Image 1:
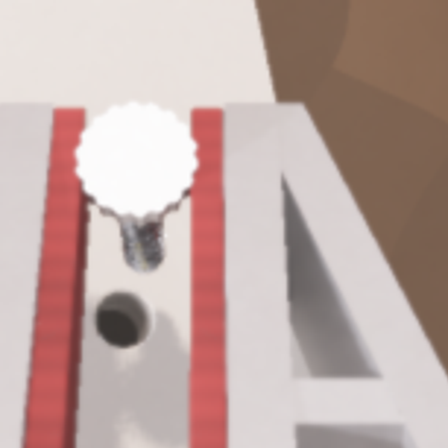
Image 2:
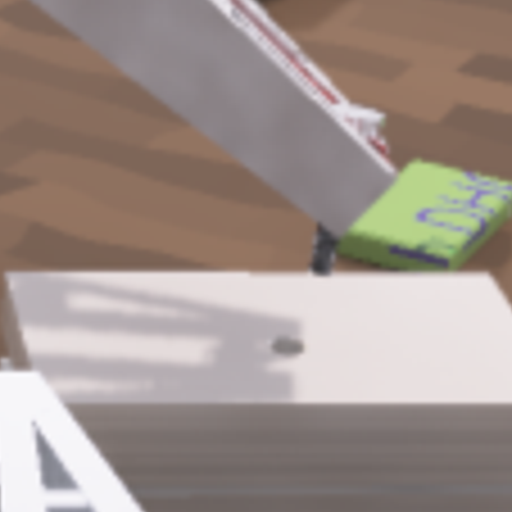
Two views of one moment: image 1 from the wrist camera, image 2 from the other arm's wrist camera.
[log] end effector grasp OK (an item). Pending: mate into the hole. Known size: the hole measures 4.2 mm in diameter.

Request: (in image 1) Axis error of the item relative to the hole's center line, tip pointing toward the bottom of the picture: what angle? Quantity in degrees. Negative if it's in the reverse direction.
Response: 4.9

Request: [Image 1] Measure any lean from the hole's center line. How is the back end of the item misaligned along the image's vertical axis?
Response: Tilted up

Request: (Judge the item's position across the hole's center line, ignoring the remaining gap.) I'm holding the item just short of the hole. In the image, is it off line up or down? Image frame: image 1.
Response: up
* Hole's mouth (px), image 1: [124, 318]
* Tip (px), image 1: [143, 254]
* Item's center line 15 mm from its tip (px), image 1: [138, 182]
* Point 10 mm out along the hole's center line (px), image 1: [144, 291]
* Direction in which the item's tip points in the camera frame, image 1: [0.00, 0.36, 0.93]
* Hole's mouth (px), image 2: [287, 346]
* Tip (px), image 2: [319, 274]
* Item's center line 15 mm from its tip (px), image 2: [345, 149]
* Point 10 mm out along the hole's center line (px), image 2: [296, 269]
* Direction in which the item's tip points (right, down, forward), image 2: [-0.15, 0.93, 0.32]
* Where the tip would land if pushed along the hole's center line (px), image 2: [310, 348]
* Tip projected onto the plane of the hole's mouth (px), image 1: [124, 282]

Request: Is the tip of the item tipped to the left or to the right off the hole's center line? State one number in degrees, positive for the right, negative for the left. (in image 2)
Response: -4.2

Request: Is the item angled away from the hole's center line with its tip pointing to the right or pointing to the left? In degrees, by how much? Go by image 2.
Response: Left, 4.2°
